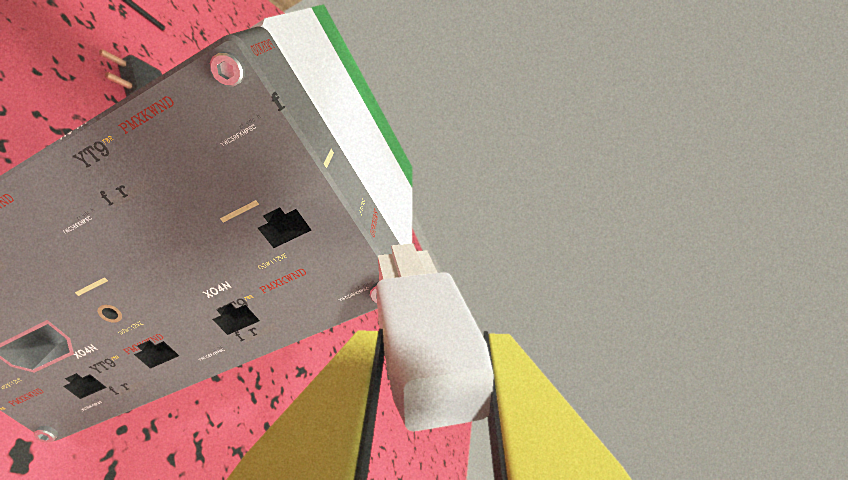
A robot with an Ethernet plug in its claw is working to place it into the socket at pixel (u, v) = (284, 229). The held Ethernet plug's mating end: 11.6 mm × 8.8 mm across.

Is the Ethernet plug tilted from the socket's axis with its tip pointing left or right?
Left
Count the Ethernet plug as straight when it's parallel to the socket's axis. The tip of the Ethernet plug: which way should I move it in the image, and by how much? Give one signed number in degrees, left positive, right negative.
-8°
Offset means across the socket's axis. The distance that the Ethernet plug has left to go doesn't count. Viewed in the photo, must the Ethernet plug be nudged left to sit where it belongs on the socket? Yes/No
Yes
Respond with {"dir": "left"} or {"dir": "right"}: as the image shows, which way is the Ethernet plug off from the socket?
{"dir": "right"}
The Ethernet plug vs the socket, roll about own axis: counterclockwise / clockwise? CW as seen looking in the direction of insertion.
Clockwise
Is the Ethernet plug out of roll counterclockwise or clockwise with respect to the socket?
Clockwise
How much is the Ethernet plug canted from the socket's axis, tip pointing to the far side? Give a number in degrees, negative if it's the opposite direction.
8
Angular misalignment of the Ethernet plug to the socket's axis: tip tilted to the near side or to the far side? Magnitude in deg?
8° to the far side
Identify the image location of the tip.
[402, 264]
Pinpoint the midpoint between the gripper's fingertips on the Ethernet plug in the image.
[432, 343]
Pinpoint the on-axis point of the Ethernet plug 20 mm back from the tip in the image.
[419, 312]
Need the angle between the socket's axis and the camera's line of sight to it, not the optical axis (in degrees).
33
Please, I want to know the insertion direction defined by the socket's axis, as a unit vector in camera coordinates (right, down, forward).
[-0.01, -0.51, 0.86]
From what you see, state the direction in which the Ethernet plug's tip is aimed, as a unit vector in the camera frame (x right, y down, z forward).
[-0.19, -0.42, 0.89]
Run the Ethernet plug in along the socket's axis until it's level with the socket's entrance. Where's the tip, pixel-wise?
[403, 240]
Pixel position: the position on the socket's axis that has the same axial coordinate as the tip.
[272, 252]
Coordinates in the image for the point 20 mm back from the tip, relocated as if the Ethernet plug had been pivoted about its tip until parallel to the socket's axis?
[400, 321]
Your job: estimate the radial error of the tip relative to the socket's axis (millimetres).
30.3
